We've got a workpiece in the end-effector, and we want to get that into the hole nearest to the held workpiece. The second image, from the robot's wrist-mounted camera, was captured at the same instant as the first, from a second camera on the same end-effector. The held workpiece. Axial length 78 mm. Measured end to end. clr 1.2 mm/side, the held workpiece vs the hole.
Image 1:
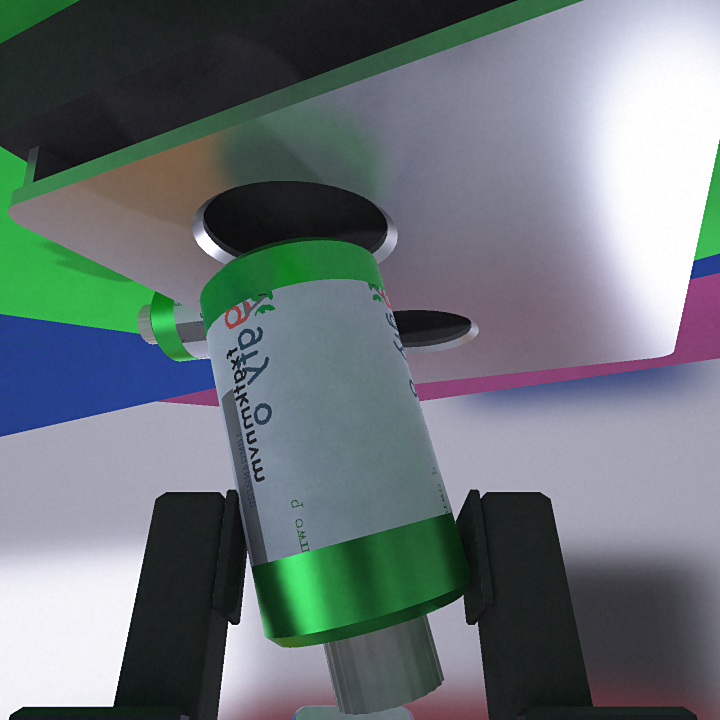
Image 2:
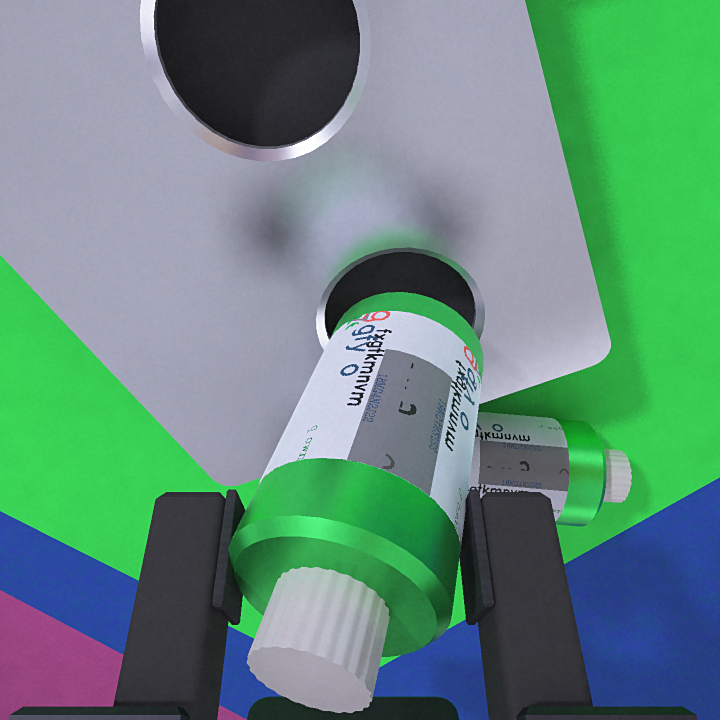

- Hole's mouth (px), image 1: [296, 239]
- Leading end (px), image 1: [289, 280]
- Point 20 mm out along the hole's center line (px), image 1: [293, 327]
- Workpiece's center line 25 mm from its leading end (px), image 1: [317, 394]
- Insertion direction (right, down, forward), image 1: [0.00, -0.96, 0.28]
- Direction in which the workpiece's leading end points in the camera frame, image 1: [-0.25, -0.92, 0.29]
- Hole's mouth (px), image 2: [400, 324]
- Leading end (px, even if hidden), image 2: [407, 353]
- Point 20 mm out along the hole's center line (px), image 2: [406, 373]
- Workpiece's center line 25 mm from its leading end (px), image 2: [385, 423]
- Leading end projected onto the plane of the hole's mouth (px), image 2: [404, 329]
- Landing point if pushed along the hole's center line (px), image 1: [290, 235]

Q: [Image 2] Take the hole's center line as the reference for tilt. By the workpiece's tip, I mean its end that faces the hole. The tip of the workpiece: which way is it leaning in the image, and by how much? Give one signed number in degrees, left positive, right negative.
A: -15°

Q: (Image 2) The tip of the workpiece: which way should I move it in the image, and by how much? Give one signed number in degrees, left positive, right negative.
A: 15°

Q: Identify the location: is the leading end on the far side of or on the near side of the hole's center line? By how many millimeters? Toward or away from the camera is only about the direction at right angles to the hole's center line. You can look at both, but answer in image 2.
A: 1.7 mm to the far side

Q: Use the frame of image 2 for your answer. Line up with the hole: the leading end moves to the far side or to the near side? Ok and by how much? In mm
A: 1.7 mm to the near side
